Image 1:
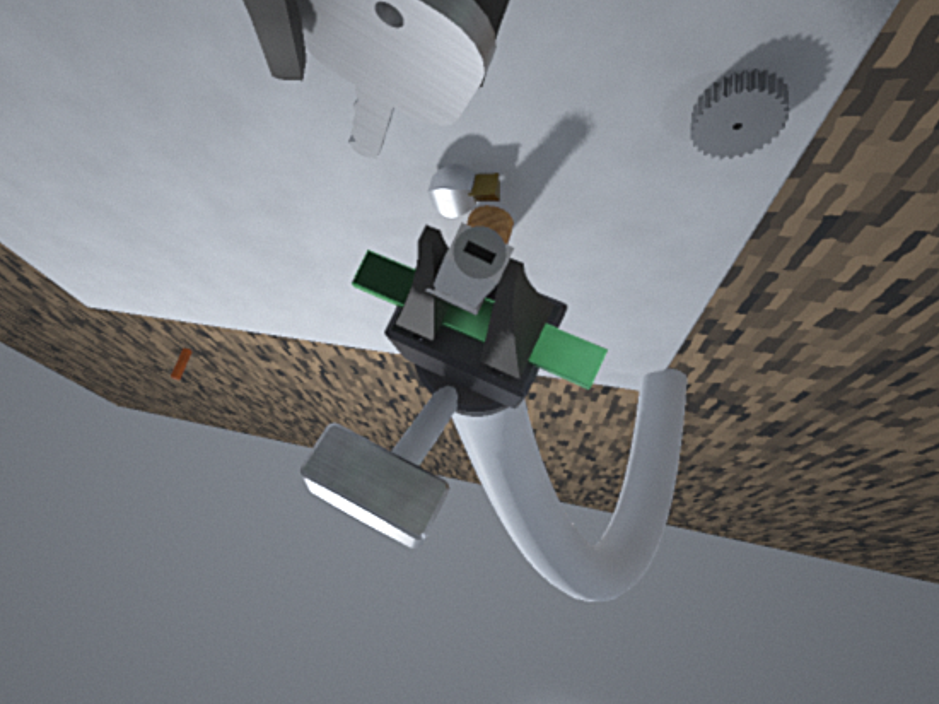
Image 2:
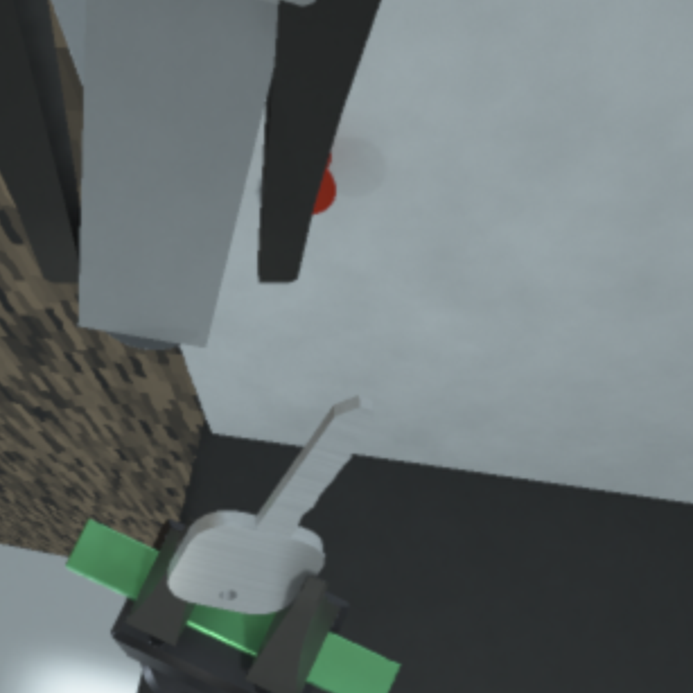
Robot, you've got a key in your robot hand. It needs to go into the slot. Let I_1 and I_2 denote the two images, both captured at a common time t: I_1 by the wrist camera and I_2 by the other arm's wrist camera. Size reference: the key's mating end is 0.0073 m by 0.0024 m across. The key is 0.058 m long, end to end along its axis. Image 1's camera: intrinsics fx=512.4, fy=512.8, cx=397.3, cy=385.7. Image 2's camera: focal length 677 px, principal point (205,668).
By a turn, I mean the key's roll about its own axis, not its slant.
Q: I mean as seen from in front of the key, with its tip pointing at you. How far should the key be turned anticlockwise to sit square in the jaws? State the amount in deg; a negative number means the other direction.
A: -23
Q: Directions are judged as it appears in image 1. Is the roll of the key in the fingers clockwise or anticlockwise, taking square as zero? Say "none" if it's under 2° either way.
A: clockwise
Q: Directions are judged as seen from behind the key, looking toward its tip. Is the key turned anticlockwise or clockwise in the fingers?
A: clockwise
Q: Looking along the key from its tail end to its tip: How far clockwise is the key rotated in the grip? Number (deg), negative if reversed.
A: 23
